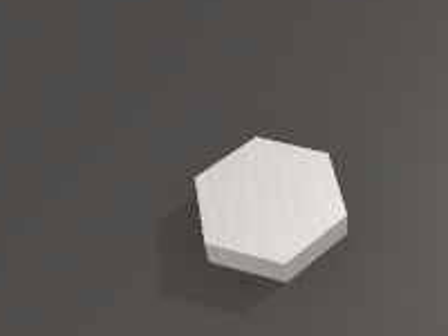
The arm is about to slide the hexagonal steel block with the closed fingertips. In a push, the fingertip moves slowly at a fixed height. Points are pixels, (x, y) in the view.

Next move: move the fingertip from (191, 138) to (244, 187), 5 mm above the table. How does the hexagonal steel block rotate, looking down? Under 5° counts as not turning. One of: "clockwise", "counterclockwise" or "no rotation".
no rotation
